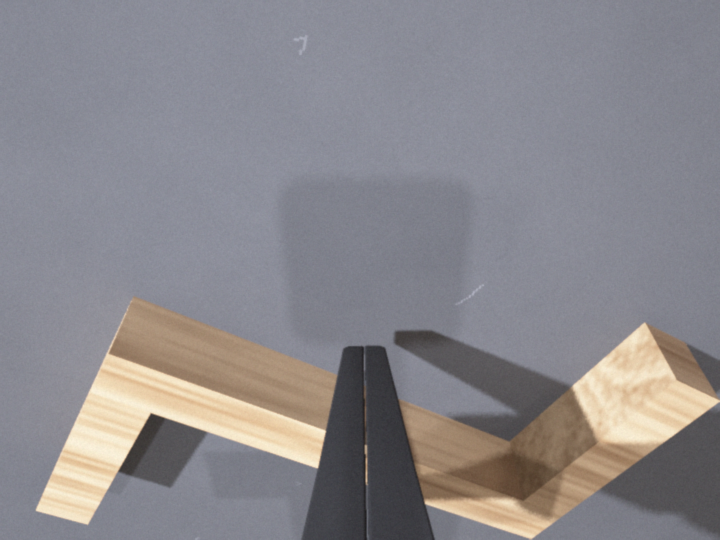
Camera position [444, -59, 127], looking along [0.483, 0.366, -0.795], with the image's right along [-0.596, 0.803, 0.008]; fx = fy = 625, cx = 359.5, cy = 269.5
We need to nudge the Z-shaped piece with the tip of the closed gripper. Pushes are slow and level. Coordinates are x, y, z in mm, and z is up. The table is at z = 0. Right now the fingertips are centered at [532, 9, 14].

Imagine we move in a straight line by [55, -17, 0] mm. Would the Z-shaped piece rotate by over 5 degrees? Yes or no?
Yes

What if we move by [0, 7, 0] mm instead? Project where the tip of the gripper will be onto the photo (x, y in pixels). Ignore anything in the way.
[385, 362]

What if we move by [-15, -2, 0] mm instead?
[395, 313]

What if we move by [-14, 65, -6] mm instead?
[576, 406]
